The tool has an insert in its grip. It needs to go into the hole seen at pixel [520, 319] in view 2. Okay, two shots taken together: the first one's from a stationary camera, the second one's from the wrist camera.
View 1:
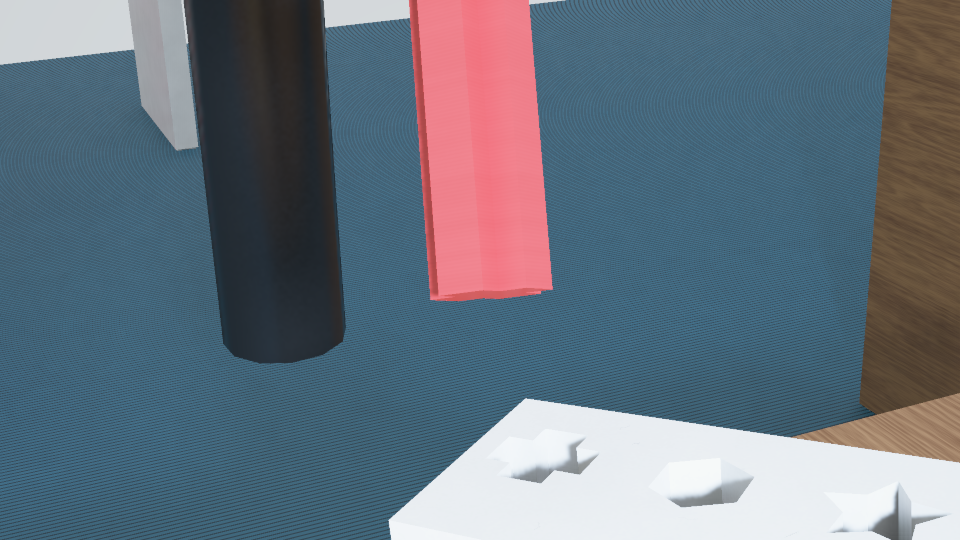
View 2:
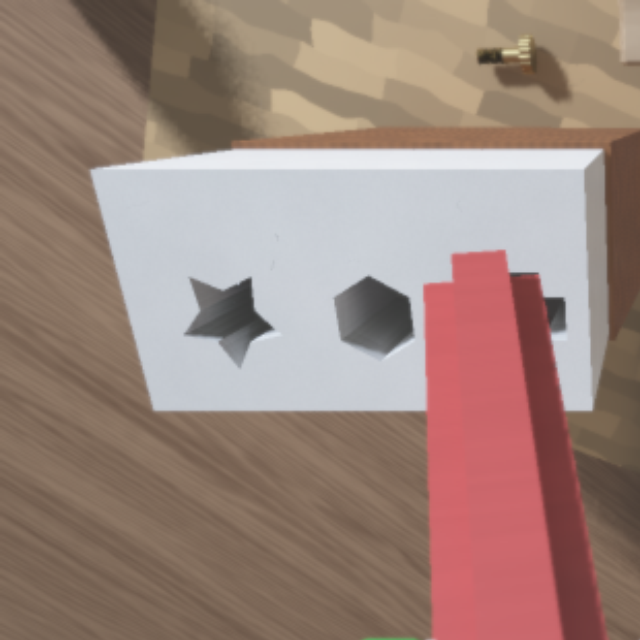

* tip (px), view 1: (491, 294)
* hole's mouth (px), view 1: (543, 455)
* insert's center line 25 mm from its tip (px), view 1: (481, 164)
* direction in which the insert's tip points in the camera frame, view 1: [0.08, 0.99, -0.10]
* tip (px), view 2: (484, 301)
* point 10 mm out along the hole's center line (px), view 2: (513, 329)
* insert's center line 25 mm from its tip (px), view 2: (494, 386)
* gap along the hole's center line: 40.7 mm
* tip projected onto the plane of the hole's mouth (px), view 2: (517, 262)
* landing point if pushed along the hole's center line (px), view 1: (511, 484)

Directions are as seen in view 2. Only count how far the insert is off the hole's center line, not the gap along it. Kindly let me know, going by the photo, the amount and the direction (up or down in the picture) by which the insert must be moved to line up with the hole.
Down, 13.2 mm

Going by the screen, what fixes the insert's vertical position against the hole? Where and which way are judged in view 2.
Bring it lower

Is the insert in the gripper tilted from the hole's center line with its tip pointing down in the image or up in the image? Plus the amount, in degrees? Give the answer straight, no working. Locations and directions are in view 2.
22° up

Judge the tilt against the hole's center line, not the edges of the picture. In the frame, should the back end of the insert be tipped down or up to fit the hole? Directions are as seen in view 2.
up

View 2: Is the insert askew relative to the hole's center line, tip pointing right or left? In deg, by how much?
11° left

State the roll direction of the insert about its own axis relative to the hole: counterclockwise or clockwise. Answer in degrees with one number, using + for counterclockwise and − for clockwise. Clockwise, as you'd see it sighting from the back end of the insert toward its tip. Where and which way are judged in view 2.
0

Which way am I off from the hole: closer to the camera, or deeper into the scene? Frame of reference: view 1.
Closer to the camera.

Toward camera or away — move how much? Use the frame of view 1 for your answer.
11.2 mm away from the camera.
